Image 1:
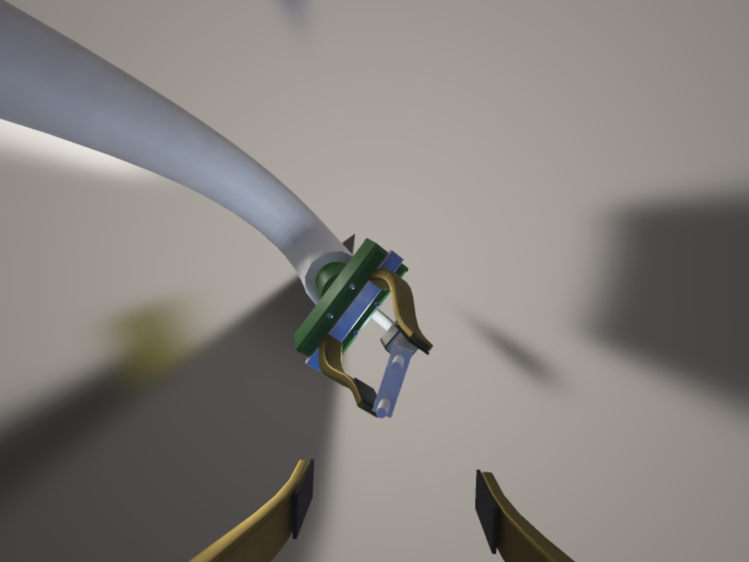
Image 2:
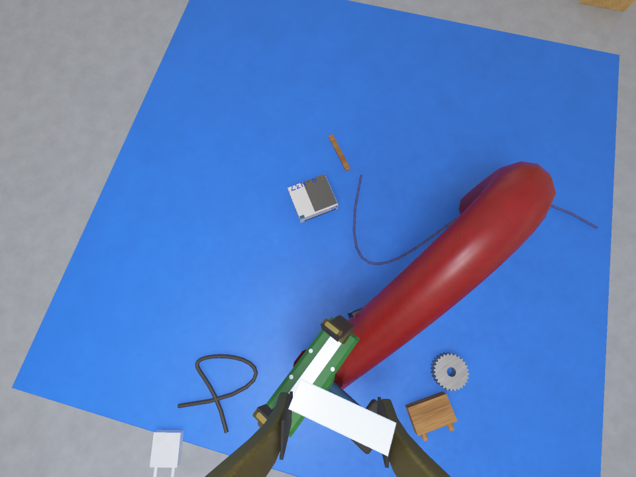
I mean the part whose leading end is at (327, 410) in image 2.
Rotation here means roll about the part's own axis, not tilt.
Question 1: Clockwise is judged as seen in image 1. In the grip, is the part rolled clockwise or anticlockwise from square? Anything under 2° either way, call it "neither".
anticlockwise

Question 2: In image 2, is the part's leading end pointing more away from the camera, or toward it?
away
